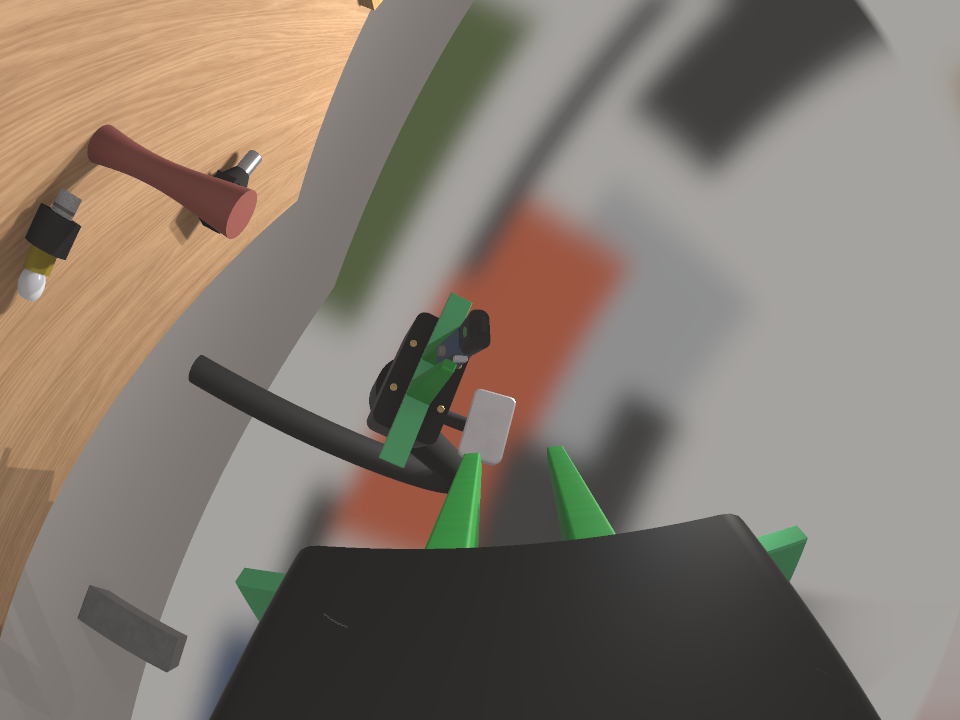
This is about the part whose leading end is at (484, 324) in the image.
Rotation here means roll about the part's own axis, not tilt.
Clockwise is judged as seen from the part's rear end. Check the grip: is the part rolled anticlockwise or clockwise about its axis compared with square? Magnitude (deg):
23.7° clockwise
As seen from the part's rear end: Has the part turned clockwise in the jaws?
Yes
